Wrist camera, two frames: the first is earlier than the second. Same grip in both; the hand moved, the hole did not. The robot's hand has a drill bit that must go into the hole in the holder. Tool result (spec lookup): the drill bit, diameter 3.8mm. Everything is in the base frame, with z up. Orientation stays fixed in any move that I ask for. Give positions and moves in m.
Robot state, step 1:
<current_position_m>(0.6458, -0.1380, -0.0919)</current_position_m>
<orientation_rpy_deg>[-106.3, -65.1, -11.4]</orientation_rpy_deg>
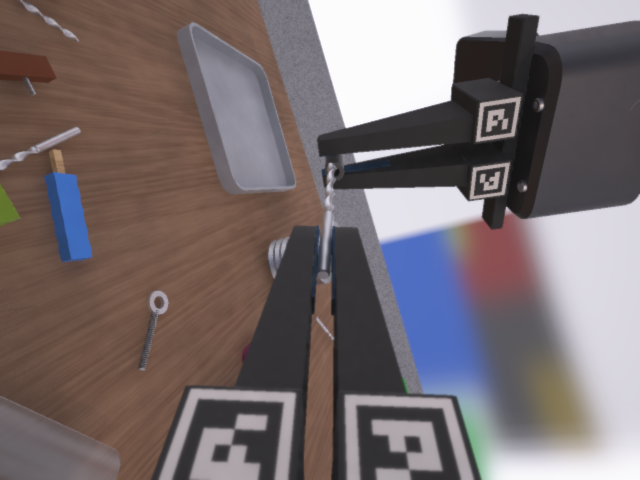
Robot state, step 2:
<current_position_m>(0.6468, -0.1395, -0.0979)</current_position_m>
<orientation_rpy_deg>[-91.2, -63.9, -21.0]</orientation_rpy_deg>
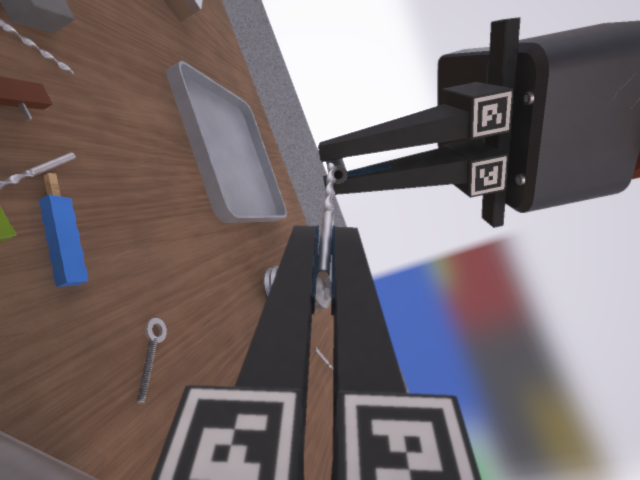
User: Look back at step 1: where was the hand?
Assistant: (0.6458, -0.1380, -0.0919)

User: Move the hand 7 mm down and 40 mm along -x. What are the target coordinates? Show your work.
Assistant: Now at (0.6468, -0.1395, -0.0979)
Move by (-0.0400, 0.0000, -0.0070)
x: 0.6468 - 0.0400 = 0.6068
y: -0.1395 + 0.0000 = -0.1395
z: -0.0979 - 0.0070 = -0.1049
=> (0.6068, -0.1395, -0.1049)
